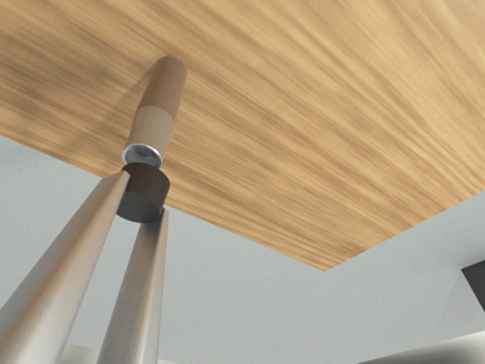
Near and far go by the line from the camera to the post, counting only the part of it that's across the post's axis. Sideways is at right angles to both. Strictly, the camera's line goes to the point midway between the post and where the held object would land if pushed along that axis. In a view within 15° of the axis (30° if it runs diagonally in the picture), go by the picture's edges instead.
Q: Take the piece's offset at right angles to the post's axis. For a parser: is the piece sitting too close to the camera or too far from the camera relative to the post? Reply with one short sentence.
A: It is too far from the camera.

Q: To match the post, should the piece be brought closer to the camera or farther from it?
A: Closer

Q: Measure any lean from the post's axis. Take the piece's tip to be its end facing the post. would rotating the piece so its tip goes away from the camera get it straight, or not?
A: yes

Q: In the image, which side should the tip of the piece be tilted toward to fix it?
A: Left

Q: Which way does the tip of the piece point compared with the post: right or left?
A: Right

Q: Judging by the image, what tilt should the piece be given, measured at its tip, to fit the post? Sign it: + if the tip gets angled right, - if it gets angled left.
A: -5°

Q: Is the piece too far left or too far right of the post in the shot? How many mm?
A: Right, 5.2 mm

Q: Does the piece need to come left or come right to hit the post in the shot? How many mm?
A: Left, 5.2 mm

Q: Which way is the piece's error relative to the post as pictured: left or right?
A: Right
